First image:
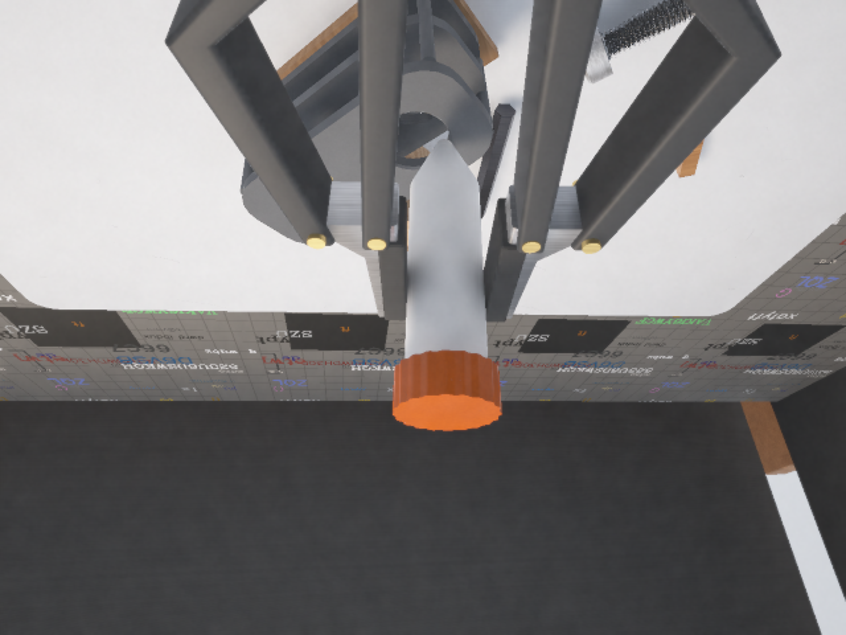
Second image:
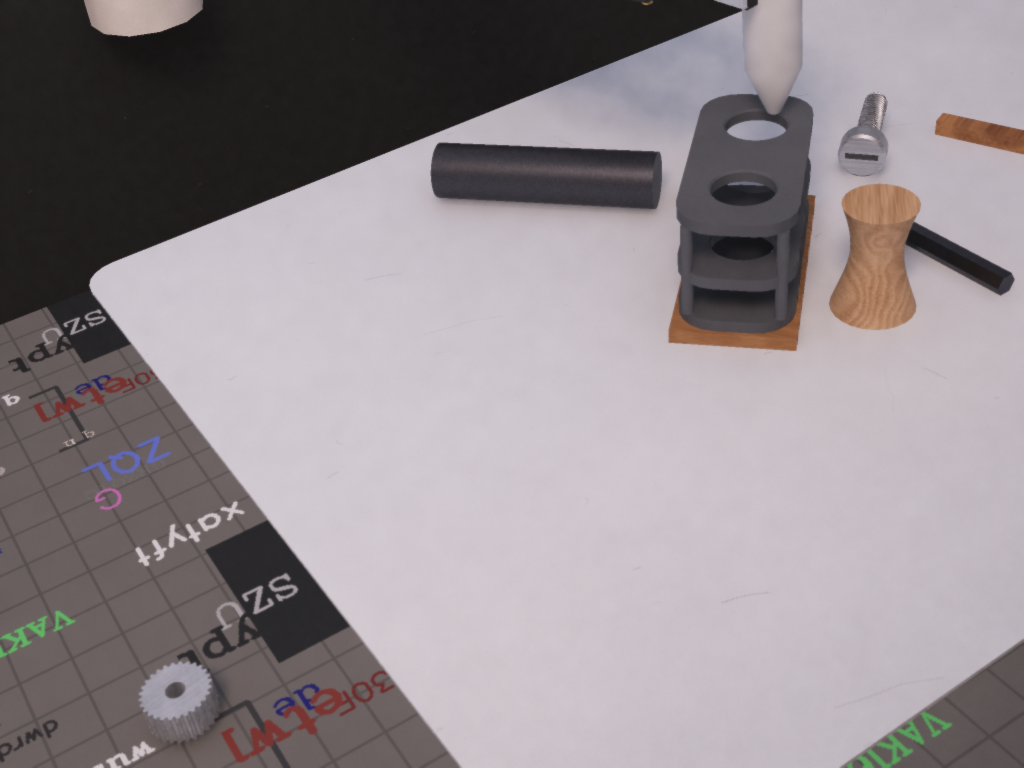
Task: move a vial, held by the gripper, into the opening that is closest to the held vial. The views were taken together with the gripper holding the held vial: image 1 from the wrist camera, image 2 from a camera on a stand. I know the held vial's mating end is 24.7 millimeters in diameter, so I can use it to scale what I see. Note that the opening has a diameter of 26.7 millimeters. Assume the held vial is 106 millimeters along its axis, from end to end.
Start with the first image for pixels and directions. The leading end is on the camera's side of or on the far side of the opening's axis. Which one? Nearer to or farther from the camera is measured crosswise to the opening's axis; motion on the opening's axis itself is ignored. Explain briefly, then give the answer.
The first image: leading end at [444, 145], opening at [414, 142]
The second image: leading end at [774, 110], opening at [756, 124]
Let g be the gap along the axis, d the offset away from the first image's camera, and s the offset to the right in the first image
s ≈ 11.0 mm
In the first image it looks 1.7 mm out along the axis: 0.68 g + 0.73 d - 0.03 s = 1.7
In the second image it looks 5.6 mm out along the axis: 0.88 g - 0.3 d + 0.38 s = 5.6
Solving: g = 1.9 mm, d = 1.0 mm
So: Far side
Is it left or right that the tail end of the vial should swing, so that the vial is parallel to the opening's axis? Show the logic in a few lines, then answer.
Leading end at [444, 145]
50 mm back along its center line: [445, 253]
If it were straight, that would be at [454, 253]
The difference has a component of 8.9 px left
At about 3.01 px/mm, that's 8.9 / 3.01 = 3.0 mm
Its tail end leans asin(3.0 / 50) = 3° that way, so its leading end points right
So: Right
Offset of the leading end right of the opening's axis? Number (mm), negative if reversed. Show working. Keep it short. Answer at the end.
Leading end at [444, 145], opening at [414, 142]
Gap along the axis ≈ 2.0 mm
Pushed straight in, it lands at [443, 141]
Its miss has a component of 28.9 px right
Scale that way ≈ 2.64 px/mm
Offset = 28.9 / 2.64 = 10.9 mm
So: 10.9
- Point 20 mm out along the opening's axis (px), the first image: [417, 181]
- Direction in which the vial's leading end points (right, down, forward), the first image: [0.01, -0.88, 0.48]
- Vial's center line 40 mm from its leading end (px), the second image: [772, 26]
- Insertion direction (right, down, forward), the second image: [0.10, 0.77, 0.62]
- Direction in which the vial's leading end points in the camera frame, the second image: [0.14, 0.75, 0.65]
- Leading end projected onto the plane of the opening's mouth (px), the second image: [774, 114]
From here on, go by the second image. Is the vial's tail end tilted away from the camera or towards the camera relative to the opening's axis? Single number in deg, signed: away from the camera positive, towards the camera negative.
-3
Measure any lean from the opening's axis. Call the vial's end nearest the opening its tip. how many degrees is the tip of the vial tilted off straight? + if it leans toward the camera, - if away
-3°
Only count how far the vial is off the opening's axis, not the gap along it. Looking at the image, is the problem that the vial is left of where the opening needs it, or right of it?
It's right of it.
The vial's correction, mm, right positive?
-7.4 mm
